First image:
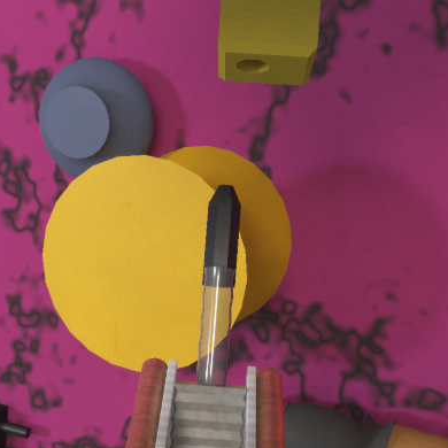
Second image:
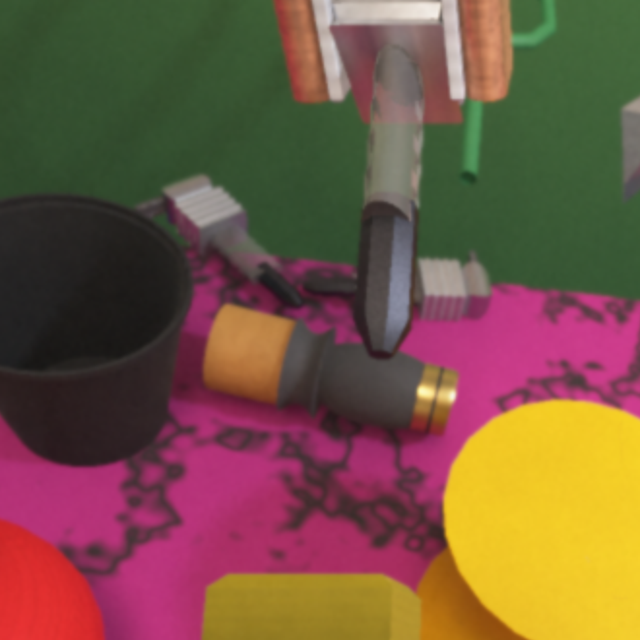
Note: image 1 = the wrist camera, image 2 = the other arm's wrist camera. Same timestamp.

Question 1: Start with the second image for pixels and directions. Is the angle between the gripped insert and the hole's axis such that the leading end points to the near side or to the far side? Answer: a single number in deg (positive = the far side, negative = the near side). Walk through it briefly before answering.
Leading end at x=380, y=355
30 mm back along its center line: x=396, y=125
If it were straight, that would be at x=393, y=114
The difference has a component of 10.2 px to the far side
At about 4.93 px/mm, that's 10.2 / 4.93 = 2.1 mm
Its tail end leans asin(2.1 / 30) = 4° that way, so its leading end points to the near side
Answer: -4

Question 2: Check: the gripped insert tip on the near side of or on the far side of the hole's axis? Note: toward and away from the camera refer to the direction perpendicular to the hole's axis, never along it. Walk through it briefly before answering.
The second image: leading end at x=380, y=355, hole at x=343, y=579
The first image: leading end at x=226, y=186, hole at x=252, y=66
Let g be the gap along the axis, d the offset away from the second image's camera, and s the offset to the right in the second image
s ≈ 2.6 mm
In the second image it looks 24.6 mm out along the axis: 1.0 g - 0.1 d = 24.6
In the first image it looks 21.6 mm out along the axis: 0.92 g + 0.37 d + 0.09 s = 21.6
Solving: g = 24.3 mm, d = -2.7 mm
Answer: near side

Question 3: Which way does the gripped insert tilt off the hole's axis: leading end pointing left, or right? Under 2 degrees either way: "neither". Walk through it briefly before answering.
Leading end at x=380, y=355
30 mm back along its center line: x=396, y=125
If it were straight, that would be at x=393, y=114
The difference has a component of 4.8 px right
At about 8.65 px/mm, that's 4.8 / 8.65 = 0.6 mm
Its tail end leans asin(0.6 / 30) = 1° that way, so its leading end points left
Answer: neither
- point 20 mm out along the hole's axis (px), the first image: x=245, y=167
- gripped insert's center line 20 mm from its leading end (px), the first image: x=217, y=293
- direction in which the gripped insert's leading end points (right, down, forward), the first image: [0.08, -1.00, 0.03]
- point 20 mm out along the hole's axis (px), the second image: x=353, y=400
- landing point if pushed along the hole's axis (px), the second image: x=369, y=577
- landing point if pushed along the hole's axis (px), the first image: x=235, y=60

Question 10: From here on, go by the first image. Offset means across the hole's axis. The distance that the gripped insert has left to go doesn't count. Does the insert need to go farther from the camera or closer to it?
Farther from the camera, by 2.4 mm.
